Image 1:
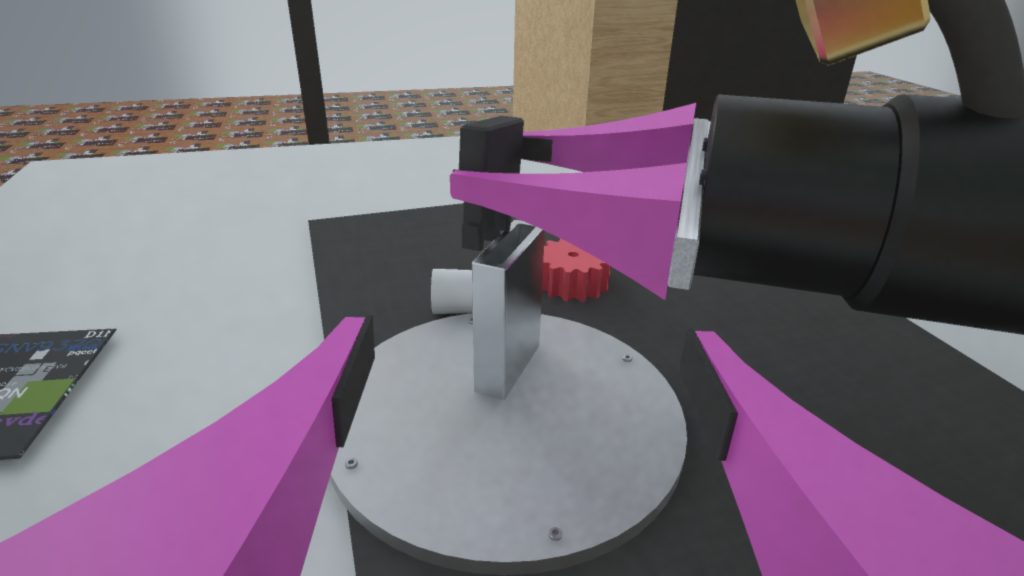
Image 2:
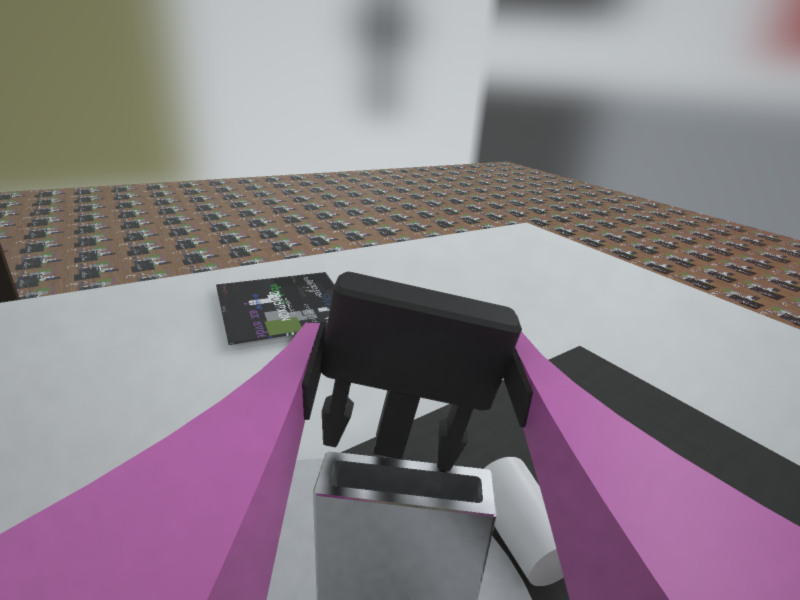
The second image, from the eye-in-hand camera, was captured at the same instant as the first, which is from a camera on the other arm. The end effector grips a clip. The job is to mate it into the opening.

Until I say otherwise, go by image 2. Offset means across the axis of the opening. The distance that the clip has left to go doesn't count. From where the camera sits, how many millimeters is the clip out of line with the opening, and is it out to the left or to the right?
5.0 mm, to the left
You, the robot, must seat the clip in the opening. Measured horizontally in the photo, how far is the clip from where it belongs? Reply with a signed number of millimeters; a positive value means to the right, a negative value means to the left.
-5.0 mm
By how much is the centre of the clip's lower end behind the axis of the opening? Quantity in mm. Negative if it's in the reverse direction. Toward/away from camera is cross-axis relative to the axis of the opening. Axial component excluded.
7.8
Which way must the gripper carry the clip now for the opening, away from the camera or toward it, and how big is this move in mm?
Toward the camera, 7.8 mm.
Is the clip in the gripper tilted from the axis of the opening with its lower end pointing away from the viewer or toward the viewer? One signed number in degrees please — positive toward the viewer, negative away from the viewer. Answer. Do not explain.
0
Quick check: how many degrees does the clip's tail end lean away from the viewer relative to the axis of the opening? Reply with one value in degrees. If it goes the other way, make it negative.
0
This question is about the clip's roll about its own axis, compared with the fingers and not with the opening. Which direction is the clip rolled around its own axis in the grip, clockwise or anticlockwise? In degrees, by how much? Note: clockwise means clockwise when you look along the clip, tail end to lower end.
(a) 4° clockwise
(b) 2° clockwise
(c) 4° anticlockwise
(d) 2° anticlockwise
a
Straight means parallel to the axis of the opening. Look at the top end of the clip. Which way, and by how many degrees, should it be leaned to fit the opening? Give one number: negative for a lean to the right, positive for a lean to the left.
+9°
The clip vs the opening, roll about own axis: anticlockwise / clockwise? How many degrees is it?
2° anticlockwise
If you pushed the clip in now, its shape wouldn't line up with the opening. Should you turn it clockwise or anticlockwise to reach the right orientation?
Turn it clockwise.
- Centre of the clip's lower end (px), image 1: [487, 238]
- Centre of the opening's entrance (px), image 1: [510, 242]
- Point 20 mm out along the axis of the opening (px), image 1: [511, 193]
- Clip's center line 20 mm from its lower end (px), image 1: [490, 186]
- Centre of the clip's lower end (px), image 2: [388, 447]
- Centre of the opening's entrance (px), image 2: [406, 480]
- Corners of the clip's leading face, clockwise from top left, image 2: [328, 424], [449, 449], [451, 471], [322, 444]
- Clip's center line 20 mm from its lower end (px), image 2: [405, 385]
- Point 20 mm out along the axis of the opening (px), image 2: [411, 415]
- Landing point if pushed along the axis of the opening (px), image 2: [387, 455]
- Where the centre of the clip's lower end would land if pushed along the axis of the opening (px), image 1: [487, 244]
